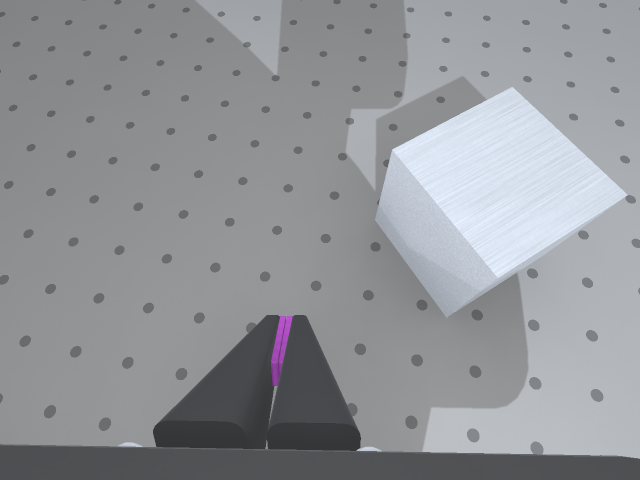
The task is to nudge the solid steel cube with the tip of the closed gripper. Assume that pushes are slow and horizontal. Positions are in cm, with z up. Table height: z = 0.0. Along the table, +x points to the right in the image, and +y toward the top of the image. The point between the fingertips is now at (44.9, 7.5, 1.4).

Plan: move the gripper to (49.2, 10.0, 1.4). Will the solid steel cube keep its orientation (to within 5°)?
Yes

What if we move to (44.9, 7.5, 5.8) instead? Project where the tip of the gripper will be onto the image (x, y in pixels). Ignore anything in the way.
(260, 273)

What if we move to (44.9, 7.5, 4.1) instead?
(273, 300)

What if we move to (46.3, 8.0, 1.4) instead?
(339, 306)
